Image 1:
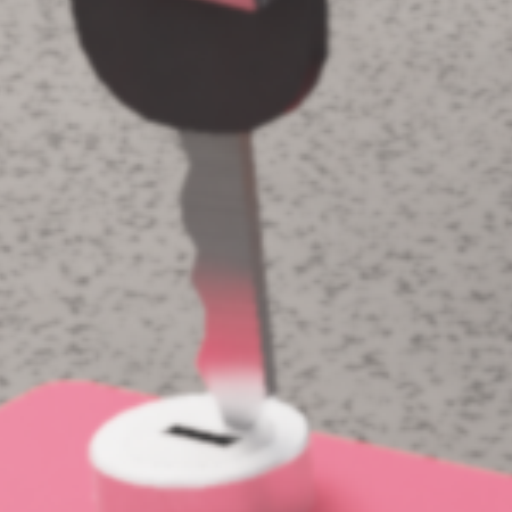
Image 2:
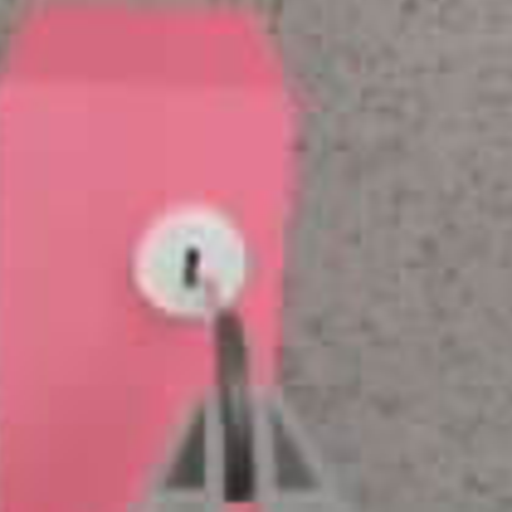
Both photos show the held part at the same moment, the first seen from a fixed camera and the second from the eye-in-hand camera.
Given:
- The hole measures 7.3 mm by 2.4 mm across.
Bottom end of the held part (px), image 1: (241, 425)
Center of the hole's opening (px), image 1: (200, 436)
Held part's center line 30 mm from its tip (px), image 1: (205, 80)
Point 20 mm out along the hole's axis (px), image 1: (179, 210)
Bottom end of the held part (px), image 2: (208, 279)
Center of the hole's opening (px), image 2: (191, 267)
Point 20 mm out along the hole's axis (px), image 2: (198, 330)
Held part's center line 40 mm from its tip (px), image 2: (233, 413)
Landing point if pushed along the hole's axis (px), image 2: (208, 278)
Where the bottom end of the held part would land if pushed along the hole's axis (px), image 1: (241, 427)
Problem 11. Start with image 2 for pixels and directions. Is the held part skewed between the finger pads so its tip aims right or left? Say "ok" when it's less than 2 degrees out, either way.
Left
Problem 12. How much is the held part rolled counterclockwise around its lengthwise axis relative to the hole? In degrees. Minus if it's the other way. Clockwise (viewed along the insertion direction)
3
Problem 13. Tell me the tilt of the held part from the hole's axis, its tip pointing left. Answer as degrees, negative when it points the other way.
1
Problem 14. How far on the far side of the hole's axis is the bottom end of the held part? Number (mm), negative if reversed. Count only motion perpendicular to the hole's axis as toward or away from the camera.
2
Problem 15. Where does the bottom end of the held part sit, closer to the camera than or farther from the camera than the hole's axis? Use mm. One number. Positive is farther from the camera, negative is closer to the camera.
2
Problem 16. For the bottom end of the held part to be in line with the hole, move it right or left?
Left
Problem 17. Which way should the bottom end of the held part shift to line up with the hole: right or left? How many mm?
Left, 3 mm
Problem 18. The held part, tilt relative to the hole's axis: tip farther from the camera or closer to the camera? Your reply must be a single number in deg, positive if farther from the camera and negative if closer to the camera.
2
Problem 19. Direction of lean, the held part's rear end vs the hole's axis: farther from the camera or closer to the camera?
Closer
